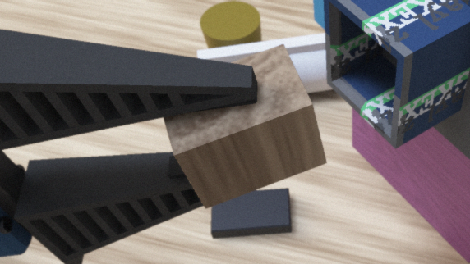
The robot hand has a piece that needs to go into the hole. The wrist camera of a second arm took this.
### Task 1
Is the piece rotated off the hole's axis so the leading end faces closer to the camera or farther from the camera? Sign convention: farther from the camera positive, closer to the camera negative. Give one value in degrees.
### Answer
-15.9
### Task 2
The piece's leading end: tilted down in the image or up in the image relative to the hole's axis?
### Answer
down
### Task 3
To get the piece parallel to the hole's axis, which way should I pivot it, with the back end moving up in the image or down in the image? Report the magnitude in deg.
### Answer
down, 7.7 deg
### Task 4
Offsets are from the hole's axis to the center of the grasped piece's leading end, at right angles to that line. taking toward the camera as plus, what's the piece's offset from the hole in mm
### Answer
-4.2 mm
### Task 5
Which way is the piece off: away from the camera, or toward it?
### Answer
away
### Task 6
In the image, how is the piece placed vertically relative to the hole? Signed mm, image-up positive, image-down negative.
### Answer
-0.8 mm
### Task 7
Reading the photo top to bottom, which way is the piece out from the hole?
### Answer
Toward the bottom
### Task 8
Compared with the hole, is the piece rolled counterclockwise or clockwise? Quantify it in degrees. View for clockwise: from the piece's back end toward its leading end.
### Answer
counterclockwise, 1.4 deg
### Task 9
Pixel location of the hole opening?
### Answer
[360, 71]
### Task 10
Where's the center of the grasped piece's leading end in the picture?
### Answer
[305, 104]
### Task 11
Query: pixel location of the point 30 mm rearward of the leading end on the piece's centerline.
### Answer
[196, 145]
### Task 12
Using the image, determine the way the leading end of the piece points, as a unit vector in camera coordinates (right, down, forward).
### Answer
[0.93, -0.36, 0.07]
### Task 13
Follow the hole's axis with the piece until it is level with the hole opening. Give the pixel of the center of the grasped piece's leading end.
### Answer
[355, 78]
